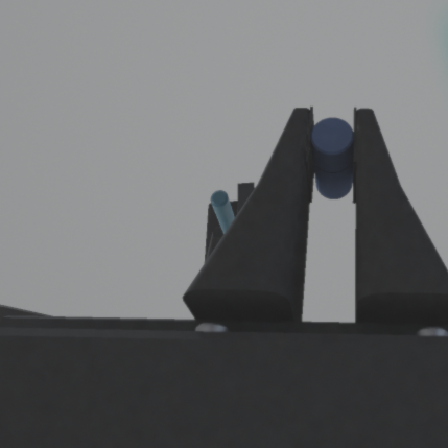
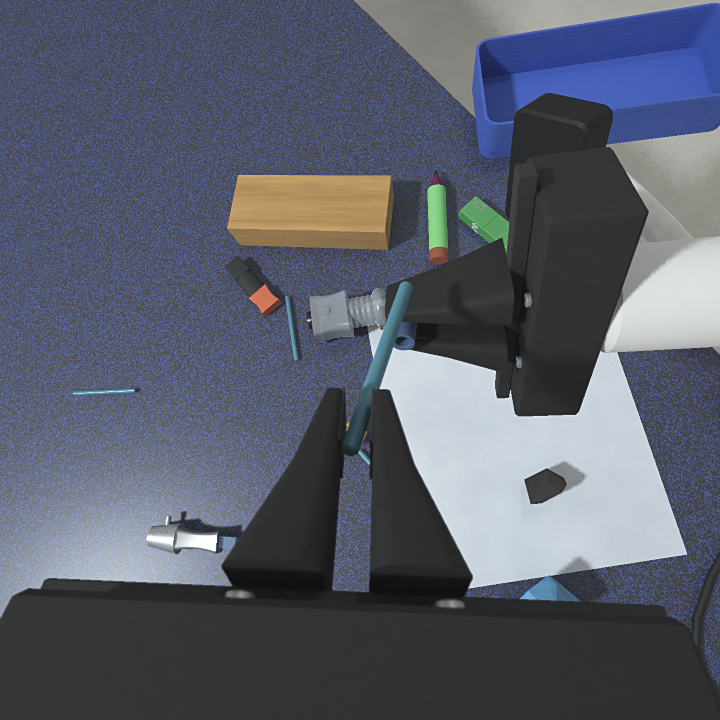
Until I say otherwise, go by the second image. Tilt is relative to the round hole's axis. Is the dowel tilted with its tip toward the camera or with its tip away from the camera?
It's tilted 5° with its tip away from the camera.
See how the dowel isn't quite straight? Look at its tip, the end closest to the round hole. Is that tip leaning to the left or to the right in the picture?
Right
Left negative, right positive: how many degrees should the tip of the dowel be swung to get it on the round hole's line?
-6°
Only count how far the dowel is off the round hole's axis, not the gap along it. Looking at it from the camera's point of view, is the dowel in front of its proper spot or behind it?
front
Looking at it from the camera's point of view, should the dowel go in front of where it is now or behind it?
behind
